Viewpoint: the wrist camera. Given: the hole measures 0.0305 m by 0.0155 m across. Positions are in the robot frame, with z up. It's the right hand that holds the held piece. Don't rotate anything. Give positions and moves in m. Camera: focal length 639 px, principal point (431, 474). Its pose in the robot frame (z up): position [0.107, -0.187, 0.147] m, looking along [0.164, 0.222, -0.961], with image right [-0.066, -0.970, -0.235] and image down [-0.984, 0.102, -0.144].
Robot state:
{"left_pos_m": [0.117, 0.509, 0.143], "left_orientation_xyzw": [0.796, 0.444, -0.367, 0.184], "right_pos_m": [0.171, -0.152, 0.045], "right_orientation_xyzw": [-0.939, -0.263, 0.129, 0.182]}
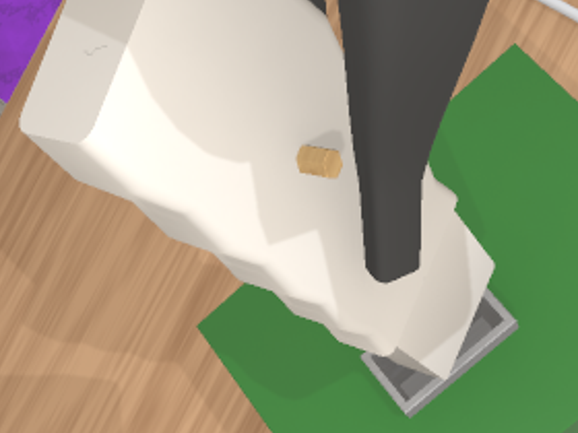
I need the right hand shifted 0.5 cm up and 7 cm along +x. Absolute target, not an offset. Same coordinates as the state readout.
[0.241, -0.152, 0.050]
